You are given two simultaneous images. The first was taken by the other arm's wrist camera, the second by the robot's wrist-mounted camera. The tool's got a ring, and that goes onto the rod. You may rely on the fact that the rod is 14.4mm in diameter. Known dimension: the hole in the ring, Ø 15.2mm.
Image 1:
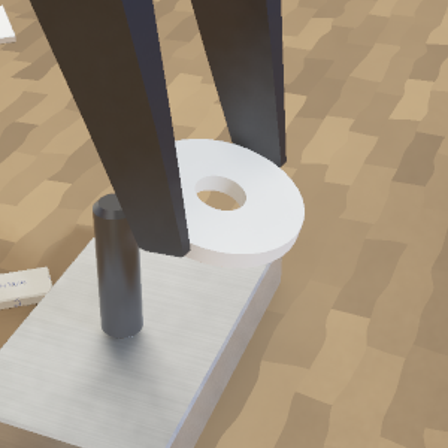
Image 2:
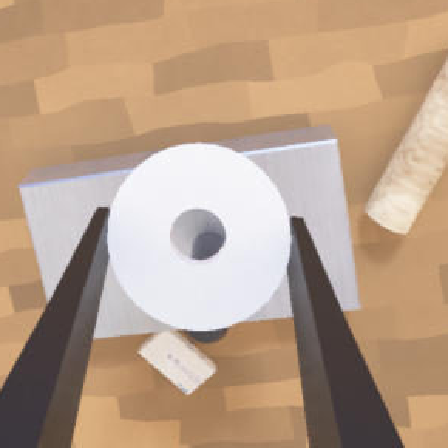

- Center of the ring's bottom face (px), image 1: [216, 207]
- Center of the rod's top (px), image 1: [114, 201]
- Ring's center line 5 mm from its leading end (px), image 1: [220, 194]
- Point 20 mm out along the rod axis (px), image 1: [111, 146]
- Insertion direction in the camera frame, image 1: [0.05, 0.85, 0.53]
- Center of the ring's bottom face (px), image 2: [198, 232]
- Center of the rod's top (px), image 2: [204, 327]
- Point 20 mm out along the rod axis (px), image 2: [201, 372]
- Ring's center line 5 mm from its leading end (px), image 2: [198, 236]
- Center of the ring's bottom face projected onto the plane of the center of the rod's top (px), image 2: [200, 218]
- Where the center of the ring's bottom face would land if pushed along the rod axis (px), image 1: [215, 232]

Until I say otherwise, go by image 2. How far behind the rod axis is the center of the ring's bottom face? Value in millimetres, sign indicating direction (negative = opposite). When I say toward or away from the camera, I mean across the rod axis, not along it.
-36

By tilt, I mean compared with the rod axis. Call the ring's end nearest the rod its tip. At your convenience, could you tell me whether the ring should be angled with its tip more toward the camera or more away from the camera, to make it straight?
Toward

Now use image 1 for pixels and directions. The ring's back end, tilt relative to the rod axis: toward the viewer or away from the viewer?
Toward
